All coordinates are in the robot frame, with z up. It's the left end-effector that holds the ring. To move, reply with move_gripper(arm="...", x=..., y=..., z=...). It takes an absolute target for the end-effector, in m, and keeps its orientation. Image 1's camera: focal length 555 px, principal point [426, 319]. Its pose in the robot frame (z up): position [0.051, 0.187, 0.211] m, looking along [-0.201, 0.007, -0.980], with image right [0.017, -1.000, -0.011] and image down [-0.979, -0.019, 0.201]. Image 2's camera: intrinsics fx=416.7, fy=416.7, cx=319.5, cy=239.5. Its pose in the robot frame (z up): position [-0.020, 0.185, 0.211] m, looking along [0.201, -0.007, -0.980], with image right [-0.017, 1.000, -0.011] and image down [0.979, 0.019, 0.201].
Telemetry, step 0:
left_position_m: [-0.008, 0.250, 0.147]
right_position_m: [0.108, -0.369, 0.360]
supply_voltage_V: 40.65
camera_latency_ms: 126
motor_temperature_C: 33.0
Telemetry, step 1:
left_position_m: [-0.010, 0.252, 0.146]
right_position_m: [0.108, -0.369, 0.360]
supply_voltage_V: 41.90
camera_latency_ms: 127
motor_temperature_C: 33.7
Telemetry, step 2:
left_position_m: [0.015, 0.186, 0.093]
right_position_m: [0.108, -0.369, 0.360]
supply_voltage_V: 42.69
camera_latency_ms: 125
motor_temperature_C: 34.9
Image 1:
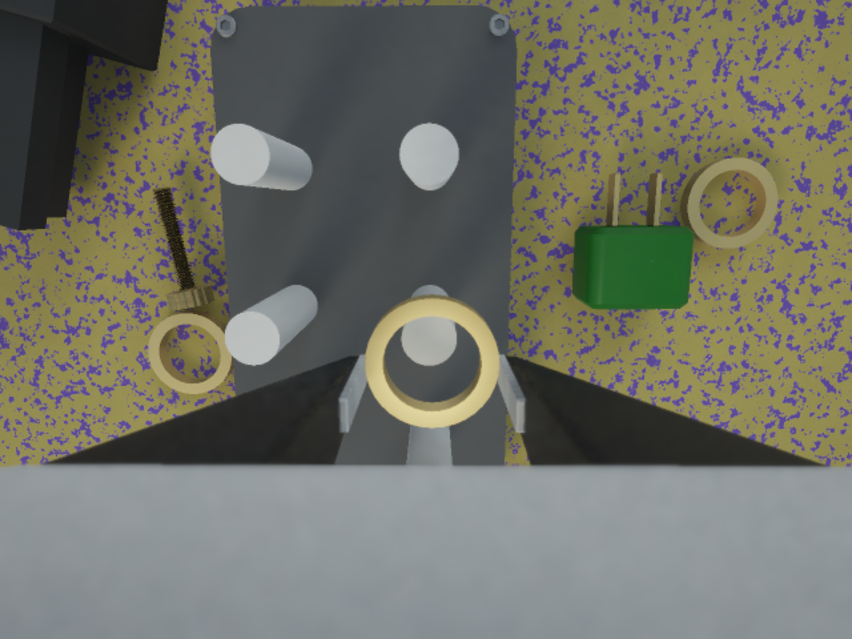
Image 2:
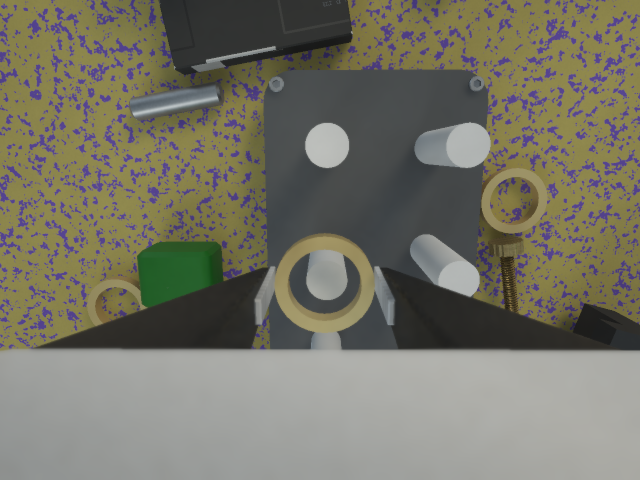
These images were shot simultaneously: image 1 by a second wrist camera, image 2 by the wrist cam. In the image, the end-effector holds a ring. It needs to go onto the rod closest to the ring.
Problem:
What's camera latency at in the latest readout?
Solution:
125 ms
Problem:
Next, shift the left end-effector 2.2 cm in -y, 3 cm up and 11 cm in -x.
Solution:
move_gripper(arm="left", x=-0.095, y=0.164, z=0.123)
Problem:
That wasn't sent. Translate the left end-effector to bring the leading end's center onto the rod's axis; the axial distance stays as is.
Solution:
move_gripper(arm="left", x=0.017, y=0.187, z=0.093)
